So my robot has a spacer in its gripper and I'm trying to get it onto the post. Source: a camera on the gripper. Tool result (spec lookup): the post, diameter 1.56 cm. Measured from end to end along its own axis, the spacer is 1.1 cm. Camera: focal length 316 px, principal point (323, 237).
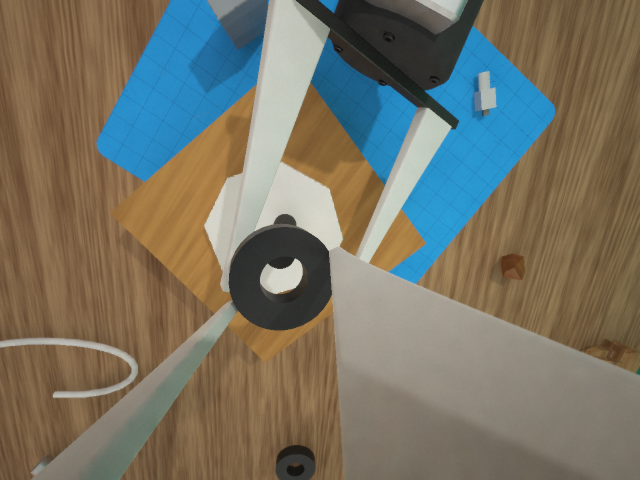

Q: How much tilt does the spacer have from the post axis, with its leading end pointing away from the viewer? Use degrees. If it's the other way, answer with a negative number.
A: 8
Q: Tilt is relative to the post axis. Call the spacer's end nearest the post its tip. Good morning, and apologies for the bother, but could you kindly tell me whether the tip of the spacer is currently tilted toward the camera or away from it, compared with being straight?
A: Away
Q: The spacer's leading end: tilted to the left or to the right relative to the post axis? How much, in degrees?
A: Left, 10°
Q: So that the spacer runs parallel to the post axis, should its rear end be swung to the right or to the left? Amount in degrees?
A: Left, 10°
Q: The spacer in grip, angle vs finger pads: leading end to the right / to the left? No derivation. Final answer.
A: Left
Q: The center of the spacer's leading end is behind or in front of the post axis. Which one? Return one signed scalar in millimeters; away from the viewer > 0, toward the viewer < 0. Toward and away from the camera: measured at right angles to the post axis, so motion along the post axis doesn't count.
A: 2
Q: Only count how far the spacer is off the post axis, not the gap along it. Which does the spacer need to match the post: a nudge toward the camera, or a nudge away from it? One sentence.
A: It needs a nudge toward the camera.
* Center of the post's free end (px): (279, 254)
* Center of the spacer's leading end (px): (280, 272)
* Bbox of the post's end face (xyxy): [264, 239, 295, 268]
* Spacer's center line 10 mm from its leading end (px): (283, 279)
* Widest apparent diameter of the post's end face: 31 px
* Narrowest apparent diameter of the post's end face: 29 px
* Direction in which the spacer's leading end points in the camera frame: [-0.26, -0.16, 0.95]
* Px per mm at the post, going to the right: 2.0
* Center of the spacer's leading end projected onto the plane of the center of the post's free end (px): (282, 258)
